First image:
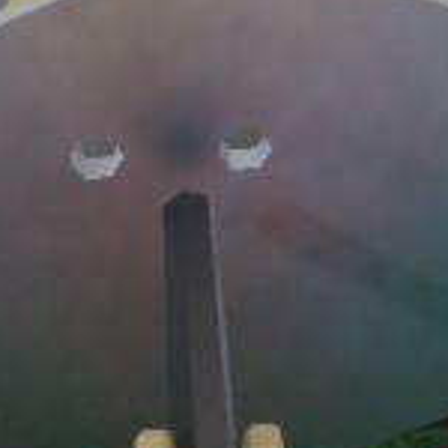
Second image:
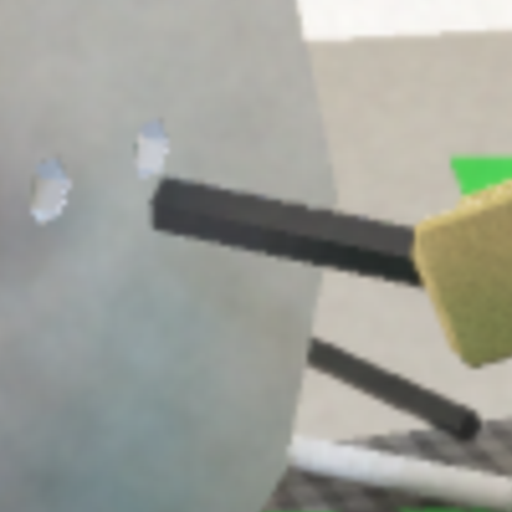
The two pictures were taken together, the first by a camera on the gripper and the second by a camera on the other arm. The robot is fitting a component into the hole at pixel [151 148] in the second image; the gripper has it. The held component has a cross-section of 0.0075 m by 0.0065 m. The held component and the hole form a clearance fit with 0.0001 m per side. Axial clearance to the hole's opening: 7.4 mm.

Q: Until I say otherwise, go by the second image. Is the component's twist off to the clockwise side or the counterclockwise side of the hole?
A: clockwise
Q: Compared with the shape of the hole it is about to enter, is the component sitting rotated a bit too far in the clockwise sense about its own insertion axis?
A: Yes
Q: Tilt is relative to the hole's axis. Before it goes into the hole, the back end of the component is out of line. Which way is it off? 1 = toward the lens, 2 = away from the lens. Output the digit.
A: 2
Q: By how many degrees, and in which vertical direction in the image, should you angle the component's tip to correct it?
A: 2° down
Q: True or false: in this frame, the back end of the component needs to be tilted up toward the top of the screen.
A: True
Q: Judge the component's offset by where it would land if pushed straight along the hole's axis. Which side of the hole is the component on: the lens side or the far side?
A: the lens side
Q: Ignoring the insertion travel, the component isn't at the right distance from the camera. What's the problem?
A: It's too close to the camera.
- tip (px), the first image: (189, 210)
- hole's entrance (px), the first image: (244, 148)
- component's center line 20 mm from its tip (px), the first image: (196, 336)
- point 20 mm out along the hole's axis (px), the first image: (256, 254)
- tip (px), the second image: (164, 203)
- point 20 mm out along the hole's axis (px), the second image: (290, 170)
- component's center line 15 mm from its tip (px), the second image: (275, 226)
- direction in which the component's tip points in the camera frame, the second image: [-0.90, -0.15, 0.40]
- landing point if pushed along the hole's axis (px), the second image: (113, 194)
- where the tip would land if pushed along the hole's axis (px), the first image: (188, 173)
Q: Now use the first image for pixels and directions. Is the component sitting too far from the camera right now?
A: Yes
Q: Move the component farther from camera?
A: No
